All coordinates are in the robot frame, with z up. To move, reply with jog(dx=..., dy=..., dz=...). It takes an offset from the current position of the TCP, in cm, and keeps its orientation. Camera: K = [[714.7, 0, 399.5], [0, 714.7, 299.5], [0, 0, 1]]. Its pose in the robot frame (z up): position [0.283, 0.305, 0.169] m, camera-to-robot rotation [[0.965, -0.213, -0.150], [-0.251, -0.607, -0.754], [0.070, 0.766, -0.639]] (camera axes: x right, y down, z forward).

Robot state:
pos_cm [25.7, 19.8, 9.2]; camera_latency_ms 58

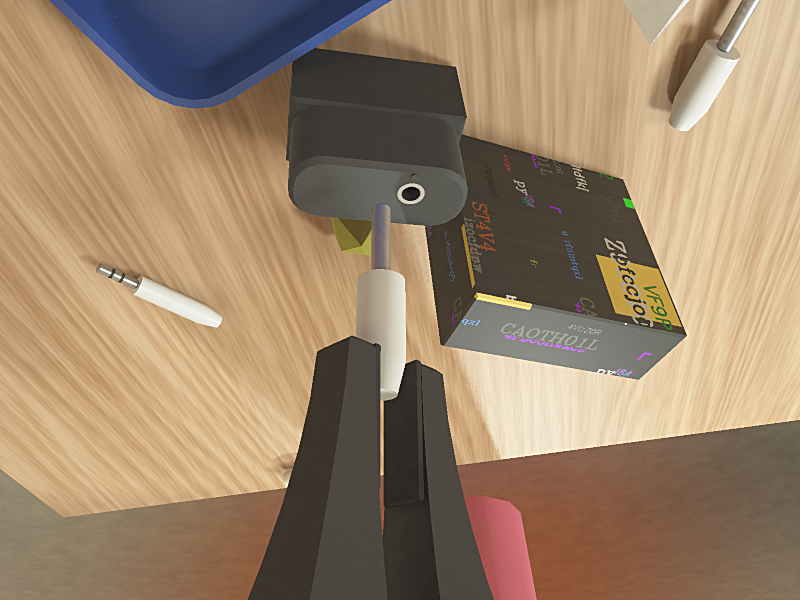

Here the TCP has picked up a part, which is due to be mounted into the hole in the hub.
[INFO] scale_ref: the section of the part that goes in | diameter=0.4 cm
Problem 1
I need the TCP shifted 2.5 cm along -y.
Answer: jog(dx=0.0, dy=-2.5, dz=0.0)
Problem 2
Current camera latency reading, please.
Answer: 58 ms
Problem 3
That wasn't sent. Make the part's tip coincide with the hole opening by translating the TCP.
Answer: jog(dx=0.5, dy=-1.0, dz=-1.3)
